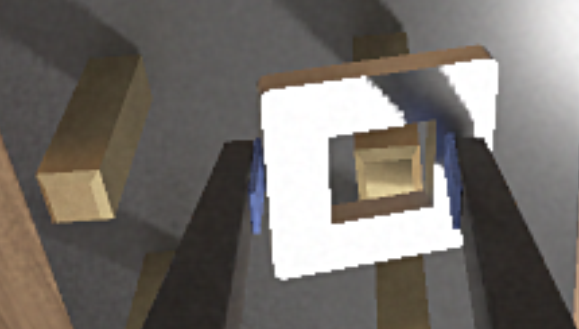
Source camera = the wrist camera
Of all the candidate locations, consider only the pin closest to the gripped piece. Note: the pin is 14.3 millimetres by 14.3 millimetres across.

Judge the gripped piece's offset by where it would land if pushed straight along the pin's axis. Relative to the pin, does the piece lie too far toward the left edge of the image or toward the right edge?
It lies too far toward the left edge.
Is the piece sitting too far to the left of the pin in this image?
Yes
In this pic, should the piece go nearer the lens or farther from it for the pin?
Farther
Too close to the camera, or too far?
Too close.
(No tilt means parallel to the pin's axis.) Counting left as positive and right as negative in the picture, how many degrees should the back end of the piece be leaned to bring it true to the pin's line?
14°
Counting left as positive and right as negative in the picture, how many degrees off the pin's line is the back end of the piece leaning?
-14°
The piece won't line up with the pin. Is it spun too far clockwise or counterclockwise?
It's spun 5° too far clockwise.
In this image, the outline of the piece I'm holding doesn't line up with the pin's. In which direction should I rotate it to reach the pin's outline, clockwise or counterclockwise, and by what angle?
Counterclockwise, 5°.
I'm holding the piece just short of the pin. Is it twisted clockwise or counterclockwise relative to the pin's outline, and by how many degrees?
Clockwise, 5 degrees.
